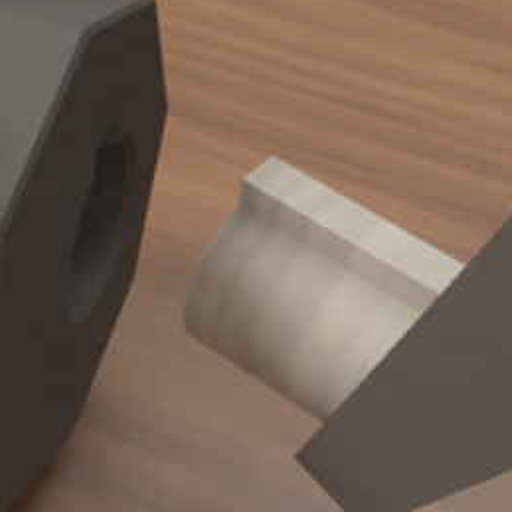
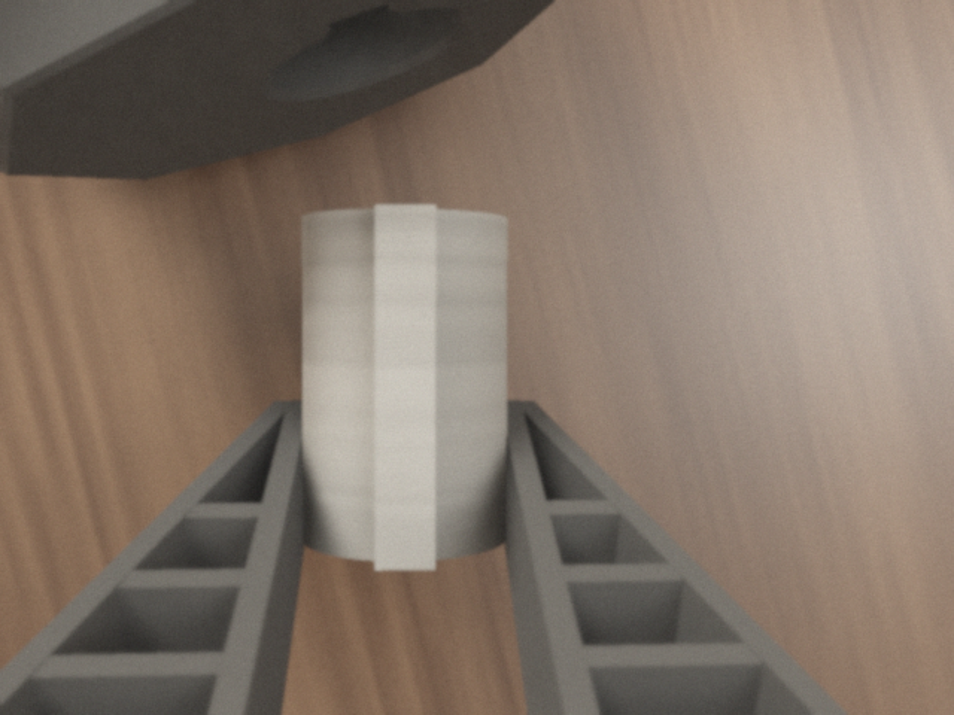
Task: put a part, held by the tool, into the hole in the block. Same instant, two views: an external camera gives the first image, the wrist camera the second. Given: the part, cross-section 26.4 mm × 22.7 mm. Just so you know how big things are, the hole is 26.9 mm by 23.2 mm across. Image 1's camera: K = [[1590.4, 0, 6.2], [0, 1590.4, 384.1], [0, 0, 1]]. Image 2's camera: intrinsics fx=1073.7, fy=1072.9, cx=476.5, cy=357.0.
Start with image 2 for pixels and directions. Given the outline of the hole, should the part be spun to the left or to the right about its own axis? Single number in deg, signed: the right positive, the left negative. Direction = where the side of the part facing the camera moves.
0.0
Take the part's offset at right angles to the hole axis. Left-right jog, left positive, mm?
-2.1 mm
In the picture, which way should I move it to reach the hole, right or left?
right
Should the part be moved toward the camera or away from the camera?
away from the camera
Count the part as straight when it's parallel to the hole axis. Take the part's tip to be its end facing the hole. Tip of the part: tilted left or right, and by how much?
Right by 19.8°
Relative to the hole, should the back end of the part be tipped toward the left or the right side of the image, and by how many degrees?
Toward the right side, 19.8 degrees
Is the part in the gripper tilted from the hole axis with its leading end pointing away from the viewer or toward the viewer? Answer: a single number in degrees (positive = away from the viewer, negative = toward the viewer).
-1.0
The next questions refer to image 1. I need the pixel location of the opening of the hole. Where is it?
(102, 230)
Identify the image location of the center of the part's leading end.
(240, 259)
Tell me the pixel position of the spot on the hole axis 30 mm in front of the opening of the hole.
(325, 293)
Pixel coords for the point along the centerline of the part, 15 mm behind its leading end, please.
(339, 320)
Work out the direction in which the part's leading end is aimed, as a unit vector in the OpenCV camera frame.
[-0.73, -0.52, 0.44]
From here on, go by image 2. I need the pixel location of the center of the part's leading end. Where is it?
(405, 218)
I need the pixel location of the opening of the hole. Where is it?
(367, 57)
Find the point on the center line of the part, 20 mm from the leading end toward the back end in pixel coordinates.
(405, 398)
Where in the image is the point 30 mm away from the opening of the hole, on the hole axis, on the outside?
(456, 305)
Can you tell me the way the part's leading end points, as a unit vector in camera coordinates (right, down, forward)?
[0.00, -1.00, -0.04]
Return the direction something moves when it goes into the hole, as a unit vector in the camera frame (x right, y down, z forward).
[-0.34, -0.94, -0.03]
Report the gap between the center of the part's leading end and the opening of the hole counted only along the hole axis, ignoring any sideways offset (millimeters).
19.2
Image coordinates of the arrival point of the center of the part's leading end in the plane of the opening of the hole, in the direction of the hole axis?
(346, 55)
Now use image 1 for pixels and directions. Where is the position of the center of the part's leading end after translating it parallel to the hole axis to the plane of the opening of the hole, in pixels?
(97, 219)
